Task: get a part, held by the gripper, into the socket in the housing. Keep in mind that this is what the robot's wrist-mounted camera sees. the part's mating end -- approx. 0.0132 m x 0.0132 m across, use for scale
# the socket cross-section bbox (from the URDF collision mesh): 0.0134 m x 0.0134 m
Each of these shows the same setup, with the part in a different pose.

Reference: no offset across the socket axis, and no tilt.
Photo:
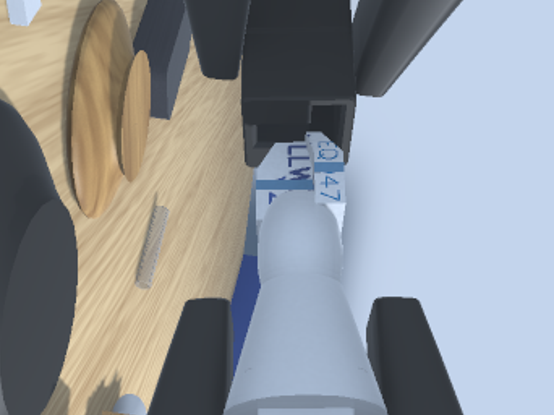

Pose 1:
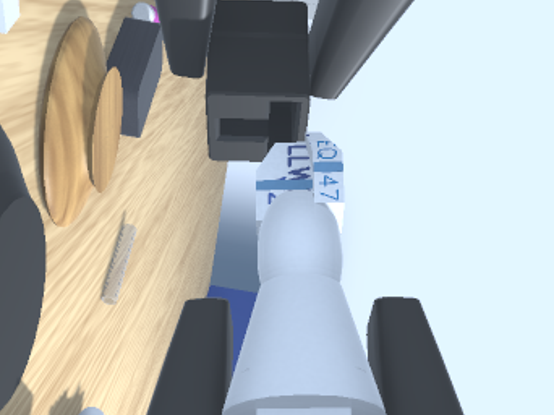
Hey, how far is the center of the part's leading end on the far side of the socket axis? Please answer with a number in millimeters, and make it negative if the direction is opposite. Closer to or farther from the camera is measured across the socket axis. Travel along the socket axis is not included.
-7.7
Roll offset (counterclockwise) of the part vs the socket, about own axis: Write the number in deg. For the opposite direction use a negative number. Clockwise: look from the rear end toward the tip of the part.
4
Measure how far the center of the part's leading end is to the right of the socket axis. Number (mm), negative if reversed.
6.9
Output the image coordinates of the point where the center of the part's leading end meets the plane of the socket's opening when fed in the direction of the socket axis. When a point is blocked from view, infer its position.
[296, 99]
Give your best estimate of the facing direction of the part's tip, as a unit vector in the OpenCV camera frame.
[0.00, -0.92, 0.40]

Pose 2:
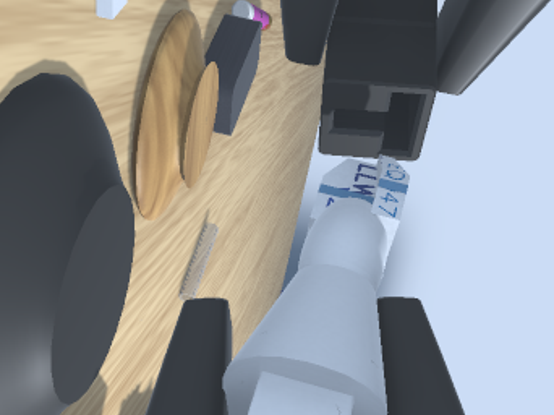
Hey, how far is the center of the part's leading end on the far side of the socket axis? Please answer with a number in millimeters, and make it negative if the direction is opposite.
3.6
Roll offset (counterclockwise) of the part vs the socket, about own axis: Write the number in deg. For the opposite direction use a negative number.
-4
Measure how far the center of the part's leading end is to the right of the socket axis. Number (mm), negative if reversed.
-0.5
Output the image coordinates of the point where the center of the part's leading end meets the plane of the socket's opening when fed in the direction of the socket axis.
[369, 138]
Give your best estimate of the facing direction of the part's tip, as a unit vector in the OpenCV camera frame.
[0.27, -0.82, 0.51]
